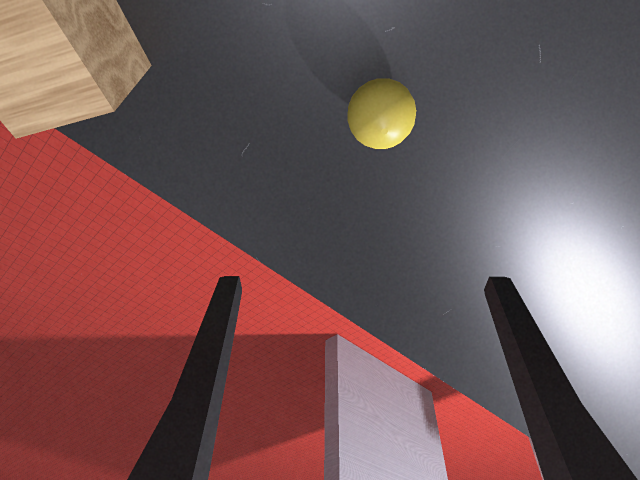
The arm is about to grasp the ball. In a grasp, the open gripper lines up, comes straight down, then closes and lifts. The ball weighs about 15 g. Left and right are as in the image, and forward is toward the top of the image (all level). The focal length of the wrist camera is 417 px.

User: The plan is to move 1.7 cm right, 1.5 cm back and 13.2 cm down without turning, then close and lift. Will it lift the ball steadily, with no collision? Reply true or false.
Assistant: true
